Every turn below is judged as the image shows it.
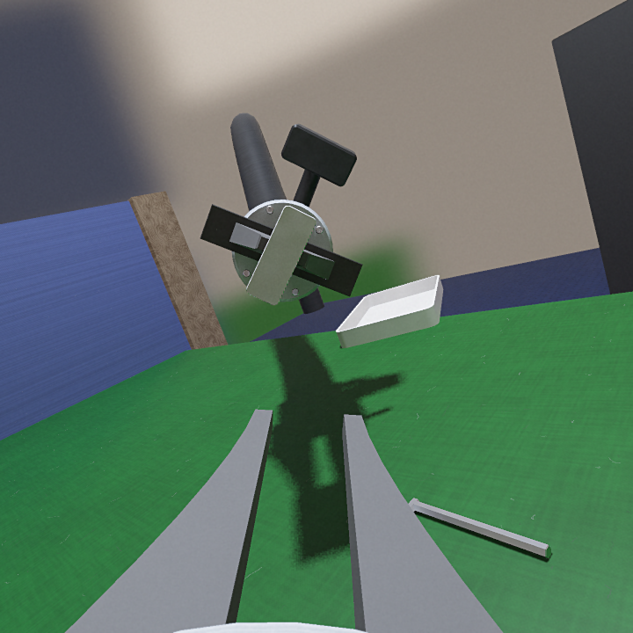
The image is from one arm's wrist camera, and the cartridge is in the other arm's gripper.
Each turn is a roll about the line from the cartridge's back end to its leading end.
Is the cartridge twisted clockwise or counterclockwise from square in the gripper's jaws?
Clockwise
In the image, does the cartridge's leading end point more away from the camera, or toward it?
Toward
